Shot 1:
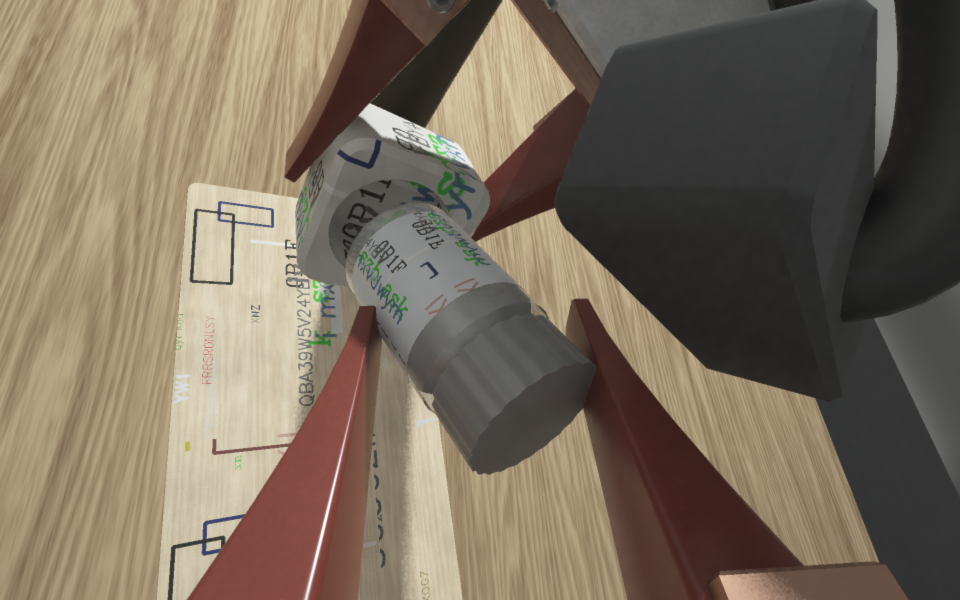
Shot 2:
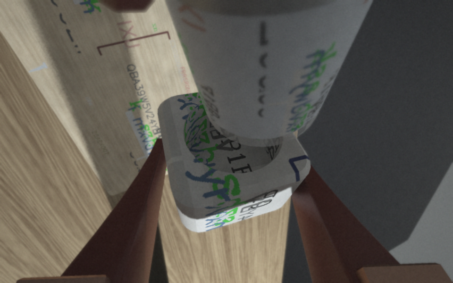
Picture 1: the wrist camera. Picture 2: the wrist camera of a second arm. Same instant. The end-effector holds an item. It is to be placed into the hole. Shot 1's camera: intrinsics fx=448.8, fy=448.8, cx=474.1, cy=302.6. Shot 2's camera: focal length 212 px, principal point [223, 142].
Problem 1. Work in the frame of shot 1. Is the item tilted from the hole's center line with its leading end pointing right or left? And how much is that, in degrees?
left, 15°

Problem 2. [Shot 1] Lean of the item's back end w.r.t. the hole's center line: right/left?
right

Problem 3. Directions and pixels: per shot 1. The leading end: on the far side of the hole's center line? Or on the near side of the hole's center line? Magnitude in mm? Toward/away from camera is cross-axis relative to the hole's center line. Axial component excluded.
near side, 6.5 mm

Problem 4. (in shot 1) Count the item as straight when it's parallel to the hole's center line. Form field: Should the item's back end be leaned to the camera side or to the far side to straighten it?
The back end should be leaned 3° to the camera side.
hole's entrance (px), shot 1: [392, 234]
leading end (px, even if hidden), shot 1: [400, 252]
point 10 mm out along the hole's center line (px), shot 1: [398, 257]
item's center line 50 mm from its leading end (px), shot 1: [532, 415]
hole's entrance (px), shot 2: [233, 129]
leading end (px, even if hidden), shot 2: [260, 100]
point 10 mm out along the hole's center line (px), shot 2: [237, 106]
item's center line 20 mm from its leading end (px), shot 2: [262, 28]
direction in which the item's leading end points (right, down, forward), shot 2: [0.13, 0.43, 0.89]
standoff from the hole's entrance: 16.7 mm
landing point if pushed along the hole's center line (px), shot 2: [249, 140]
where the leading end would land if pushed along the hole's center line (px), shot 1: [388, 214]
